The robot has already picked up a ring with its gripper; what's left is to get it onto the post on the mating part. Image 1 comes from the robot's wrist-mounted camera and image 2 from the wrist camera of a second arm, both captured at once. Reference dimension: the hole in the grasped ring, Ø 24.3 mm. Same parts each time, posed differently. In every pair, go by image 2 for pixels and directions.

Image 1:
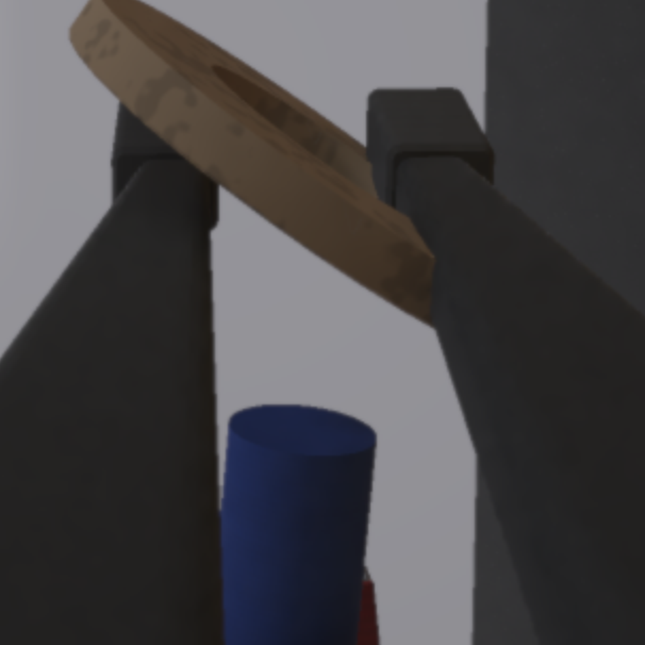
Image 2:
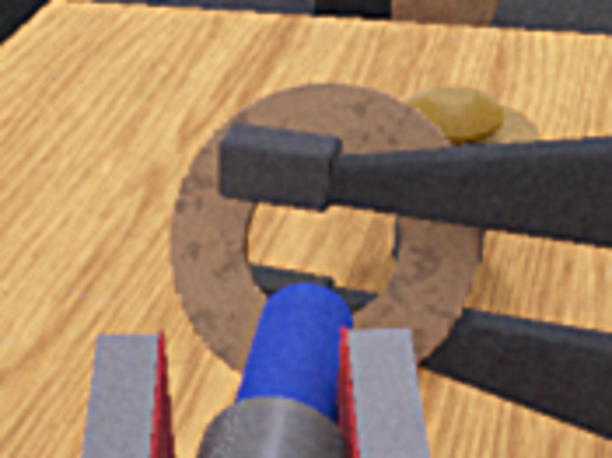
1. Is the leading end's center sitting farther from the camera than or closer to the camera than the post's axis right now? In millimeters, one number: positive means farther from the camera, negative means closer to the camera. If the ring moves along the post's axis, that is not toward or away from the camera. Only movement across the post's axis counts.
-3

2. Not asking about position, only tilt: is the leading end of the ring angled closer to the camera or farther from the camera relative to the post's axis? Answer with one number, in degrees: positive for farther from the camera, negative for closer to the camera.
-30
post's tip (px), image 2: x=306, y=326
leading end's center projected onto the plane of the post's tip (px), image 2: x=304, y=309
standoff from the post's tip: 22 mm

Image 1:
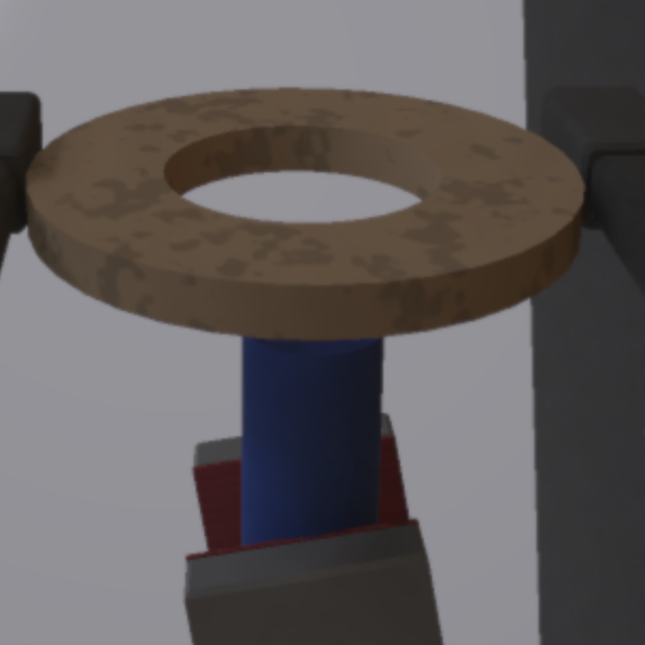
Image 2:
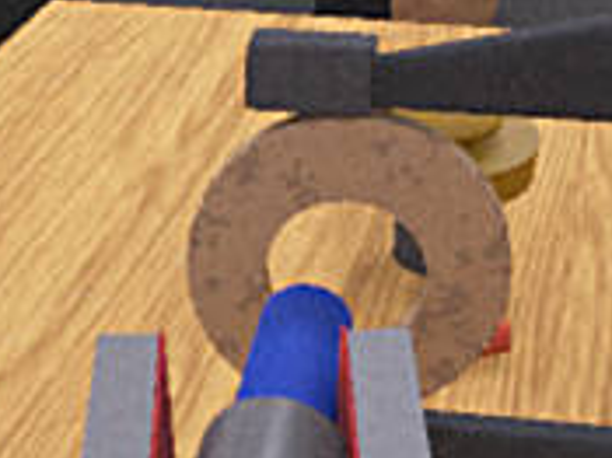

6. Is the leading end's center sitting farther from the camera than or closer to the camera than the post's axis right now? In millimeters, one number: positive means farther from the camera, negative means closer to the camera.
-2

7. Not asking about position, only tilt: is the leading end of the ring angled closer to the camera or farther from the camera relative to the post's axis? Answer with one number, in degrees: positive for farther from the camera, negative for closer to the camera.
0
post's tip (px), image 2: x=306, y=326
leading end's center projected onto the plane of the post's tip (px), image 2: x=336, y=318
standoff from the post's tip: 12 mm

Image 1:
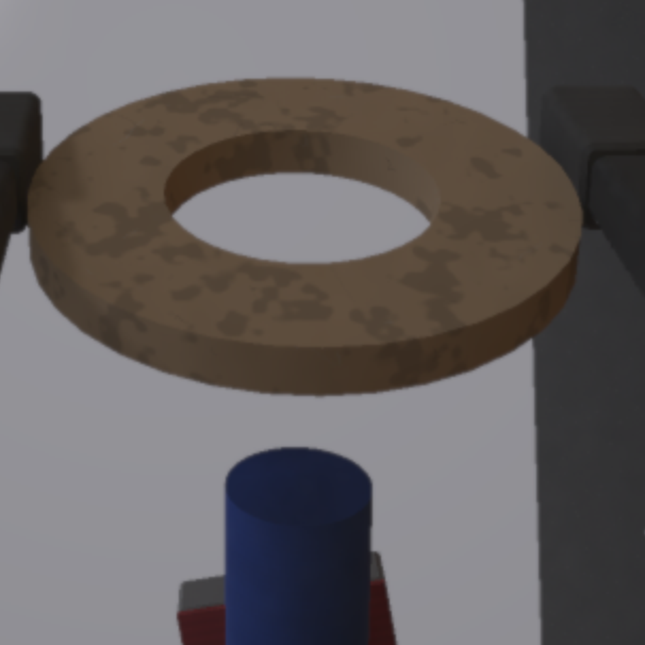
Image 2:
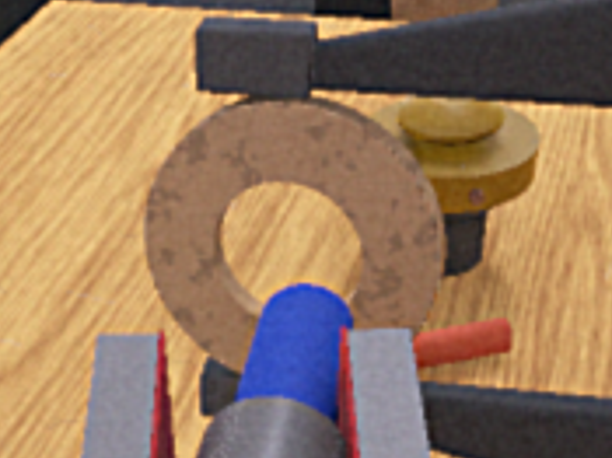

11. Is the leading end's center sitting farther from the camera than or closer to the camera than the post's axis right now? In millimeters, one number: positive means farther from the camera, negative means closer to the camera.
+1
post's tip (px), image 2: x=306, y=326
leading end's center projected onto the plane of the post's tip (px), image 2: x=266, y=324
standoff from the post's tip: 22 mm
